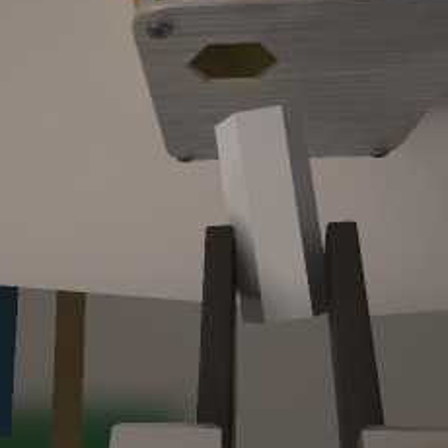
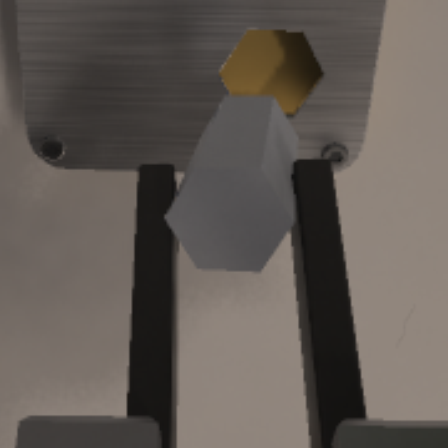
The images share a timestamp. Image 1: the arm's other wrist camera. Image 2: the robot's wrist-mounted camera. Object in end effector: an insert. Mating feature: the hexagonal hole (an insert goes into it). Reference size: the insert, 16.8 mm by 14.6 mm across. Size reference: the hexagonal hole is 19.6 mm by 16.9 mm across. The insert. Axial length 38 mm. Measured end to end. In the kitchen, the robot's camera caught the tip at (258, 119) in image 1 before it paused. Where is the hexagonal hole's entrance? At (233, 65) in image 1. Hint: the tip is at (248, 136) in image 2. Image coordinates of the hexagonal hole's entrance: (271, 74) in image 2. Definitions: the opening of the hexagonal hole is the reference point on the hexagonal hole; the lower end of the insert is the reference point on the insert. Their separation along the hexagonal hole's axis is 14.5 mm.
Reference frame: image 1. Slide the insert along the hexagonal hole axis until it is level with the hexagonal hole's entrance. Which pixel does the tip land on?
(256, 49)

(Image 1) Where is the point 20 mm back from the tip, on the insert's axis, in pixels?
(273, 222)

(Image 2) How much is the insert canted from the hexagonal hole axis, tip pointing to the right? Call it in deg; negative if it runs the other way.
5

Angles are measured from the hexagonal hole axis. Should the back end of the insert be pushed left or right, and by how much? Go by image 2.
Right, 5°

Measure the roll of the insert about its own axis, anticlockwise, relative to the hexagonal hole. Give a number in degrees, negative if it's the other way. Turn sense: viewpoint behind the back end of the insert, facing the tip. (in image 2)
4

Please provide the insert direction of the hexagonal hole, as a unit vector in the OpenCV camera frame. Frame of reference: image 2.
[0.11, -0.50, 0.86]

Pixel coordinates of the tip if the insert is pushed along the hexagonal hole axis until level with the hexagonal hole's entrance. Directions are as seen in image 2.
(245, 104)

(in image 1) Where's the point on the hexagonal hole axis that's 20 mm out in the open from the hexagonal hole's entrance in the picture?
(234, 158)

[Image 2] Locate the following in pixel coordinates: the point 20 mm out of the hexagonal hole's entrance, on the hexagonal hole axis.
(280, 118)

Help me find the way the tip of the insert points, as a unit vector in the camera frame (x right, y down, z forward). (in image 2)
[0.24, -0.36, 0.90]

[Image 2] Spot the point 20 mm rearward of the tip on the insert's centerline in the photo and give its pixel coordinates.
(239, 174)

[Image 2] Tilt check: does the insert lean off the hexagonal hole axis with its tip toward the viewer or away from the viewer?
away

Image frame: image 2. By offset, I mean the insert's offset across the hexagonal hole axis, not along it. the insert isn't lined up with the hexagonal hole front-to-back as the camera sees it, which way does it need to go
forward, toward the camera

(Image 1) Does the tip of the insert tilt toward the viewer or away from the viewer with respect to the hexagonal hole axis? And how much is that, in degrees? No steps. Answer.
8° toward

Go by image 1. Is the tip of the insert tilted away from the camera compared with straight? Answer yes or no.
no

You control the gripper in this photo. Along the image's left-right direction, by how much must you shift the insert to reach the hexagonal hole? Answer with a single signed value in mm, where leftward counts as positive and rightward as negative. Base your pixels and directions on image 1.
+4.7 mm

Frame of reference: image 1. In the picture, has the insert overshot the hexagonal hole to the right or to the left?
It has overshot to the right.
